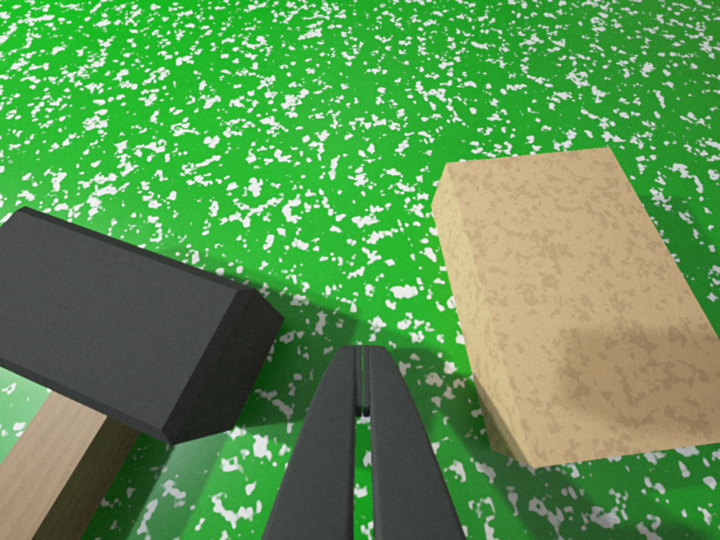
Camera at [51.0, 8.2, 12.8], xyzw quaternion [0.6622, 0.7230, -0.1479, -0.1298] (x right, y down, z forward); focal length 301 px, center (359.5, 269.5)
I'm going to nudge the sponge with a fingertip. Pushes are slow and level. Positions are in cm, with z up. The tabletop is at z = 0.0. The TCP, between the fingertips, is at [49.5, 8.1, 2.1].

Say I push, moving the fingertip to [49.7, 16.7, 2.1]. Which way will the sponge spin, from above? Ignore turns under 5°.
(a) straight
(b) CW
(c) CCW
c
